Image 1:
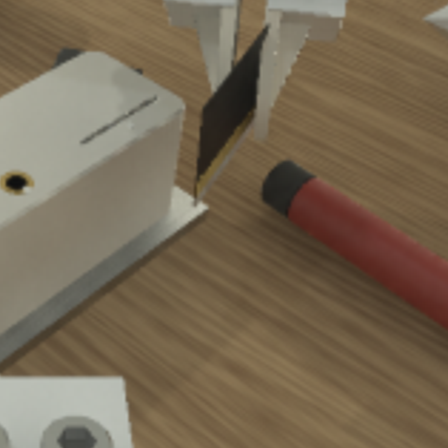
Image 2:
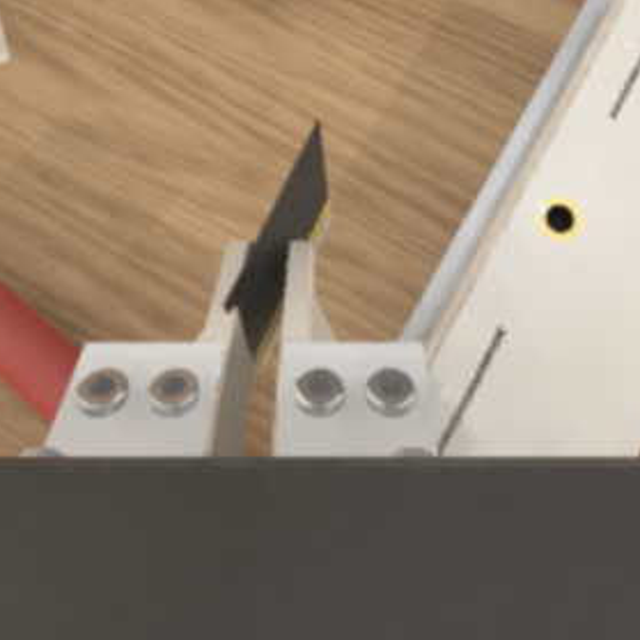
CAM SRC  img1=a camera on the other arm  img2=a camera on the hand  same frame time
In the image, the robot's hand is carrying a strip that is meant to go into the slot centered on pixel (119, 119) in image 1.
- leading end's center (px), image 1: (224,164)
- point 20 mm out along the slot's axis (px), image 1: (126,58)
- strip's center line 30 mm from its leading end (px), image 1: (234,85)
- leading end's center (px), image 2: (297,291)
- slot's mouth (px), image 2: (462,406)
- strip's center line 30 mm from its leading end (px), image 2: (280,226)
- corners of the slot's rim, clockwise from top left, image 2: (499,326), (506,330), (423,490), (416,485)
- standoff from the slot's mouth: 7.4 mm
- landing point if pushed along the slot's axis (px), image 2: (302,293)
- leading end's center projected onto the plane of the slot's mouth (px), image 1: (220,187)
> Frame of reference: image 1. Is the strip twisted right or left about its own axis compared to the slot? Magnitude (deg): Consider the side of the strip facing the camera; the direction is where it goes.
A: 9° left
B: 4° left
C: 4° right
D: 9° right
D
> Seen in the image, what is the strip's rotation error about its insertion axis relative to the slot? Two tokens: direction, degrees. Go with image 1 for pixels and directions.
anticlockwise 9
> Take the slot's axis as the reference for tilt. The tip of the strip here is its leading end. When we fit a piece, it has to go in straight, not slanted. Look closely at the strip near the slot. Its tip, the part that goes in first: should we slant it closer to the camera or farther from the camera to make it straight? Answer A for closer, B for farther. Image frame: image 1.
A
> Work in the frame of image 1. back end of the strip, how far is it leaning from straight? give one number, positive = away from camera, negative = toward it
-15°
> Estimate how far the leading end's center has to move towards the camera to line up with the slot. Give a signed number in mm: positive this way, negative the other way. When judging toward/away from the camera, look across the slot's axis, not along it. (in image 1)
-20.7
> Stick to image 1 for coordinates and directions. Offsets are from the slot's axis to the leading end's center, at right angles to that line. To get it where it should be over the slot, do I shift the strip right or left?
left
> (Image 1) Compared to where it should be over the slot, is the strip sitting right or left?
right
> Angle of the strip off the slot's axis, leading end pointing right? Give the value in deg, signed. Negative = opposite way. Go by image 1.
+3
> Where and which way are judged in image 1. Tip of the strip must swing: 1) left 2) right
1
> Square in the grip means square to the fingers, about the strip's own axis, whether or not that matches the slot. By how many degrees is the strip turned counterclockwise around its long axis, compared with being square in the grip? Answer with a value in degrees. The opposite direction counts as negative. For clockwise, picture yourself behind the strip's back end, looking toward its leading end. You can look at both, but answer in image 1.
-23
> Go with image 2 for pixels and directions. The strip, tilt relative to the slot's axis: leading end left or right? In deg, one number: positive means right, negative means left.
-2
